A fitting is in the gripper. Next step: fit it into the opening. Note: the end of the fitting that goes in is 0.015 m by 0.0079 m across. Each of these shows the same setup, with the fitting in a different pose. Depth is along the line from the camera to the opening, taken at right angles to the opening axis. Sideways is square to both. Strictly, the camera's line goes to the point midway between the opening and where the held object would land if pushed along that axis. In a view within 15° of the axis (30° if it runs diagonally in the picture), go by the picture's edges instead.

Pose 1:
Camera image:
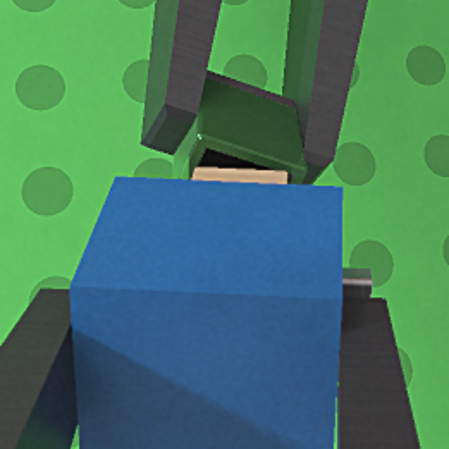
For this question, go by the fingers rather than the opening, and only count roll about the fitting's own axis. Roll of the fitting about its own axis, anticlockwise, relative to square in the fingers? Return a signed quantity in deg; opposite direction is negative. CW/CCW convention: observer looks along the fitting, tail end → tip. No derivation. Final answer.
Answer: -1
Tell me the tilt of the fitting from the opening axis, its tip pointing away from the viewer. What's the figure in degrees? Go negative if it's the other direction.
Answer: 4
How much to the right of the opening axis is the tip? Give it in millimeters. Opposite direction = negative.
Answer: 0.0
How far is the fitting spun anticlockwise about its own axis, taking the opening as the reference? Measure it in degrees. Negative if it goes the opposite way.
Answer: 22
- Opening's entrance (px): [240, 182]

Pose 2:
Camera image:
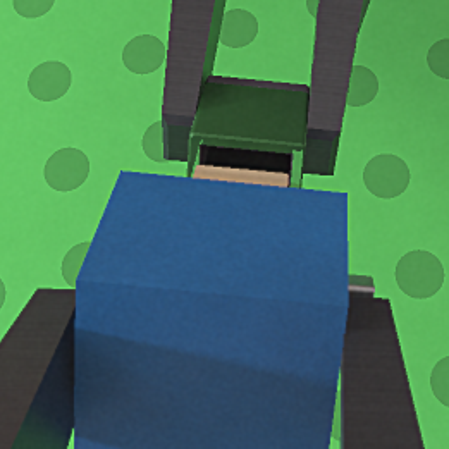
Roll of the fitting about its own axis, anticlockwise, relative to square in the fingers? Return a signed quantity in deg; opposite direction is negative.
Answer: -5
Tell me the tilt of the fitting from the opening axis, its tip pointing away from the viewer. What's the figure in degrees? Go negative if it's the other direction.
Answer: 0
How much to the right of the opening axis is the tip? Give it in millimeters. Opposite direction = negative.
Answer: -0.1
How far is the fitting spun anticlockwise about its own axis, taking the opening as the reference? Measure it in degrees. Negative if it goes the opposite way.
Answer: 0
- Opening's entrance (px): [244, 171]

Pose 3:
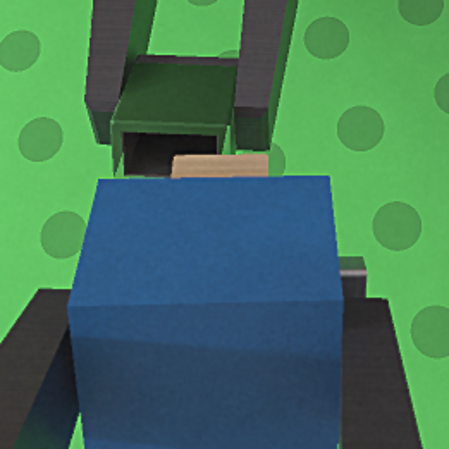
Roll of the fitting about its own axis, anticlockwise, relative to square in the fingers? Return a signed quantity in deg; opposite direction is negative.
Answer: 0
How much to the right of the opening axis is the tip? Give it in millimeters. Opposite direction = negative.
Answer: 8.9
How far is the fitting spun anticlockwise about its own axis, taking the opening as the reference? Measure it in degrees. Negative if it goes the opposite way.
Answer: 1
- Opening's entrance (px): [170, 155]

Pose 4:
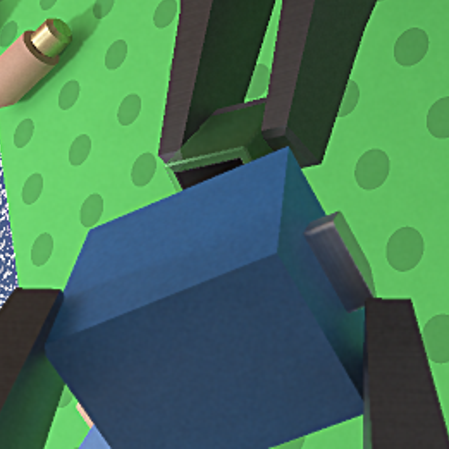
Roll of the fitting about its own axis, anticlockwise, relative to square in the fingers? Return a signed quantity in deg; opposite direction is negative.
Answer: 27
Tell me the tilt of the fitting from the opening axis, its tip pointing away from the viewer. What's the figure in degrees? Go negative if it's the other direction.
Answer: 13
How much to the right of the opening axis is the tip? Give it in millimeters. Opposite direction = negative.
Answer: 4.1
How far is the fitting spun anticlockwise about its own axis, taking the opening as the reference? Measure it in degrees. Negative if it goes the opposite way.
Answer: 2
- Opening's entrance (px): [215, 184]

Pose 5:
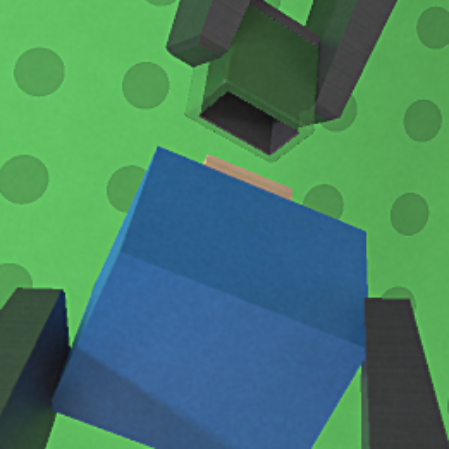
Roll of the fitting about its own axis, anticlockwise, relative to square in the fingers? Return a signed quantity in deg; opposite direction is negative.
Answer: -24
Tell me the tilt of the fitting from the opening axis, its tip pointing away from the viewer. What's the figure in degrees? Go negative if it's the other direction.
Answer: 22
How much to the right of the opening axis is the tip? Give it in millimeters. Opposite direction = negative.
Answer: 0.0
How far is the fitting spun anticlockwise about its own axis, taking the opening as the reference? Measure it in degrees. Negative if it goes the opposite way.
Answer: 16
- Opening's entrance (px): [249, 124]

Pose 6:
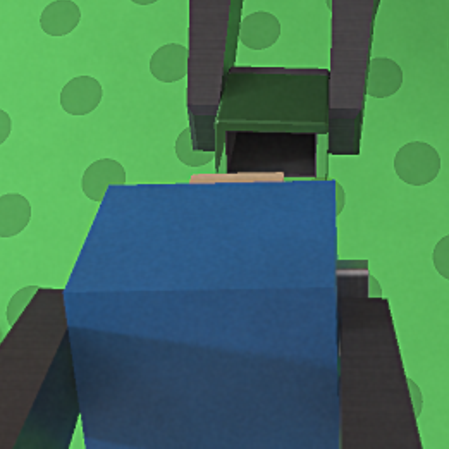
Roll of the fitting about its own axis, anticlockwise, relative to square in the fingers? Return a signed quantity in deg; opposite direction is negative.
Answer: 3
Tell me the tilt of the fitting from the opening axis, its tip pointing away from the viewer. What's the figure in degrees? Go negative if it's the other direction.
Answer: 1
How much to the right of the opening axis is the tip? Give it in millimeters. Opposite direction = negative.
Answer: -4.2
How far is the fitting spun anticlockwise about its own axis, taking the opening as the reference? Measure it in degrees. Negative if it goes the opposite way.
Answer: 3
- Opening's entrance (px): [271, 154]

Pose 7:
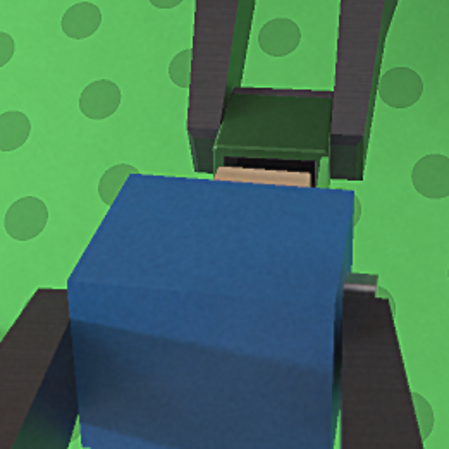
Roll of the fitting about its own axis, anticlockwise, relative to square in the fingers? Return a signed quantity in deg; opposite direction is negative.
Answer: 0
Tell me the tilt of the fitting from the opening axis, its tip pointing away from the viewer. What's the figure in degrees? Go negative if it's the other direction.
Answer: -1
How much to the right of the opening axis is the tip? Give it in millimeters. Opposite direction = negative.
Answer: -0.5
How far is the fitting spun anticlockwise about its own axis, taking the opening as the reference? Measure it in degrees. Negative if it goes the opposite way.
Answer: 0
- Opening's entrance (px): [270, 180]

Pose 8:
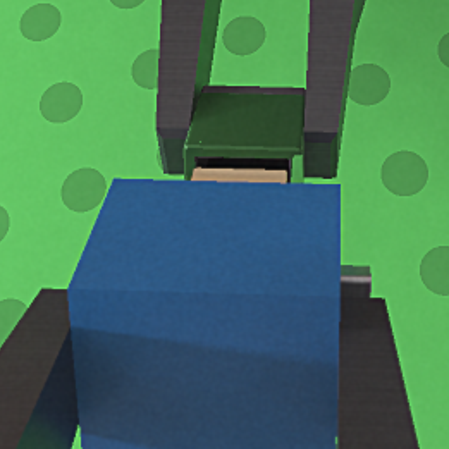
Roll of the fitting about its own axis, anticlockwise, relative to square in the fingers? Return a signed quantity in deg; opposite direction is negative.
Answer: 0
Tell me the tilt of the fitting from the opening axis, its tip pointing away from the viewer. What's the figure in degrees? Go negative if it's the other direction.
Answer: 0
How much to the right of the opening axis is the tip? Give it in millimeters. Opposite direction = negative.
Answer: 0.0
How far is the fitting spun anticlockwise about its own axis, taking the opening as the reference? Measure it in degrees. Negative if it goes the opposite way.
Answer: 0
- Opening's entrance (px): [242, 180]
